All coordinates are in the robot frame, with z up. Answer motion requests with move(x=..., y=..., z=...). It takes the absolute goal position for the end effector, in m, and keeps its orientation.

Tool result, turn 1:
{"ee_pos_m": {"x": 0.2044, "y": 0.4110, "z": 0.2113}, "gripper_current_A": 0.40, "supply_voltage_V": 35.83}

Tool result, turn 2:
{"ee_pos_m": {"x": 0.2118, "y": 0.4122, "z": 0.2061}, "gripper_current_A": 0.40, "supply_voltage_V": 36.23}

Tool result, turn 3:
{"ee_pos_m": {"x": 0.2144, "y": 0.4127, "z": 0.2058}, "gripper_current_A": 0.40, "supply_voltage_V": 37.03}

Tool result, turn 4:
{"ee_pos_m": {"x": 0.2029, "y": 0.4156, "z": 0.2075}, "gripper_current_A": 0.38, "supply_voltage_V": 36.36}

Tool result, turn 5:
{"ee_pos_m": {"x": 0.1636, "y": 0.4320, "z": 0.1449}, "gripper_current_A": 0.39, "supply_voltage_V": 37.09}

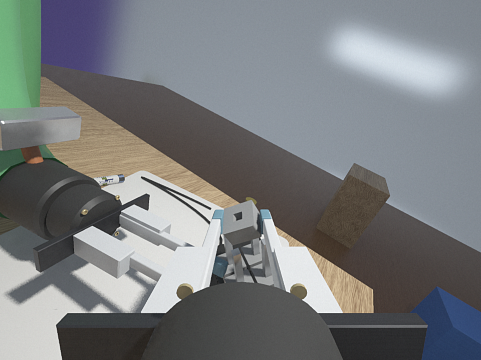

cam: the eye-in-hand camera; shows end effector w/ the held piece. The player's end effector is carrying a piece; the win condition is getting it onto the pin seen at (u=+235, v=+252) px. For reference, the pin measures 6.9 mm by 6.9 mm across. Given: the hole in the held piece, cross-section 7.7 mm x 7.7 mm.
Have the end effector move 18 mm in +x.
move(x=0.1816, y=0.4320, z=0.1449)
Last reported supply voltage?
37.09 V
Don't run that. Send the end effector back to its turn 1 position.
move(x=0.2044, y=0.4110, z=0.2113)
